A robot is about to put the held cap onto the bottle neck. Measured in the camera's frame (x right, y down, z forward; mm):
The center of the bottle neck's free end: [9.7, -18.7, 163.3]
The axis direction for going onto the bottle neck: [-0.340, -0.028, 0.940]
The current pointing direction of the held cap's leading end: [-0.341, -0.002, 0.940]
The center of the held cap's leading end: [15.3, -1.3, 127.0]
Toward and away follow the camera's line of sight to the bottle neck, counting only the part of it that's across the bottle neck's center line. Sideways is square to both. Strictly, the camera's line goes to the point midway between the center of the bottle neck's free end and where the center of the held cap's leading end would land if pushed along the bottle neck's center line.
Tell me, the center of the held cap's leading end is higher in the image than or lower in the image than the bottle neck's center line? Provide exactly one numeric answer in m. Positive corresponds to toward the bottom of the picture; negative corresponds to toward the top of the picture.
0.0156
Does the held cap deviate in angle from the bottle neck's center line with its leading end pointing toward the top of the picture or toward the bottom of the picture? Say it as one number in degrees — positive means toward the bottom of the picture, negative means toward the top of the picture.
1
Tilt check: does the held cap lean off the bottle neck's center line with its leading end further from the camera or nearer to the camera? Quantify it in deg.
0 deg
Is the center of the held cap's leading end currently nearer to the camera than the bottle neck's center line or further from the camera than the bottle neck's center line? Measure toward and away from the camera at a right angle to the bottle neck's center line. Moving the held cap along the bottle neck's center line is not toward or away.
nearer
